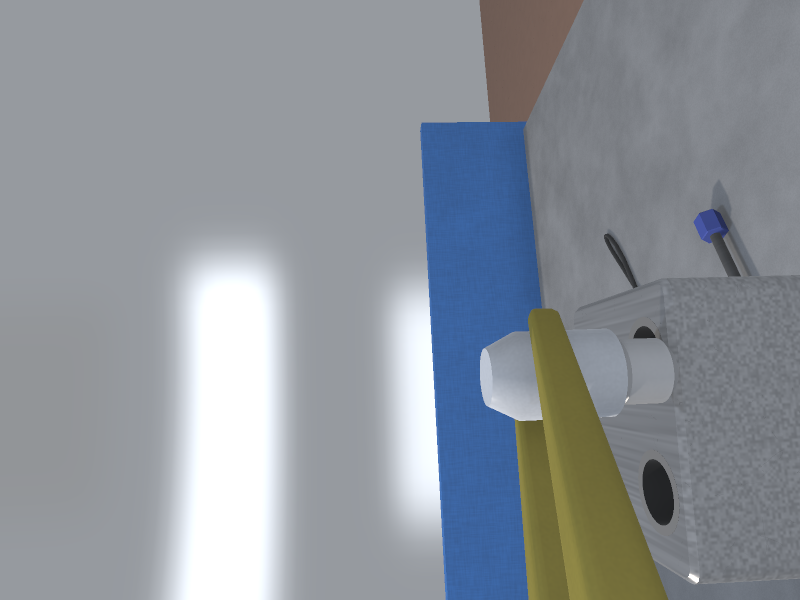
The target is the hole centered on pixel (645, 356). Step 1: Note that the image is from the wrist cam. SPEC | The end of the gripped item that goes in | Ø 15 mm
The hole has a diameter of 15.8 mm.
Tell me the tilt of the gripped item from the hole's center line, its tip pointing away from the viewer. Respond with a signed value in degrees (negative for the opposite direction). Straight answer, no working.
1
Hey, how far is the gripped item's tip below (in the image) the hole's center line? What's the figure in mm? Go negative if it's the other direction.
3.4
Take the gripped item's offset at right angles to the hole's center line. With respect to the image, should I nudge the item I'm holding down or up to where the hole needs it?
up
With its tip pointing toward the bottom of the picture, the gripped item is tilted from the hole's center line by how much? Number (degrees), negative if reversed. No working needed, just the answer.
0
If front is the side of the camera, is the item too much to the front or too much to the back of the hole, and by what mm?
Too much to the front, 14.2 mm.
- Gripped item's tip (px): (666, 369)
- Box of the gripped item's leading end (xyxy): [654, 347, 678, 392]
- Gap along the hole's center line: 2.2 mm
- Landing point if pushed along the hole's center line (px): (675, 369)
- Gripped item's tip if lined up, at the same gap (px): (637, 356)
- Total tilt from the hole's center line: 1°
